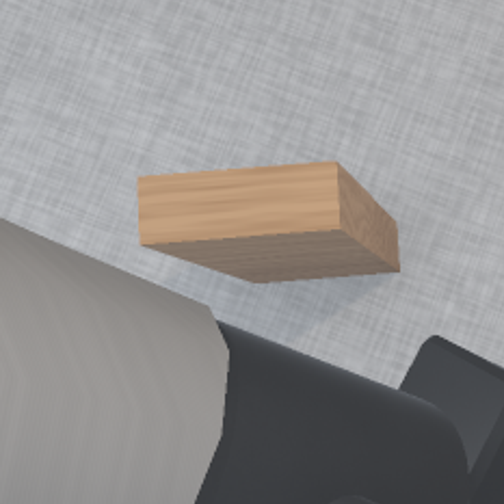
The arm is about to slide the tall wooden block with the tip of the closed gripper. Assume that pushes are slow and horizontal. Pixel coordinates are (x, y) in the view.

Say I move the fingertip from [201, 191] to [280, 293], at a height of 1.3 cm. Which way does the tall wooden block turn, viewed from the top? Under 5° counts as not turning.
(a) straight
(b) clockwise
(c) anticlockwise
c
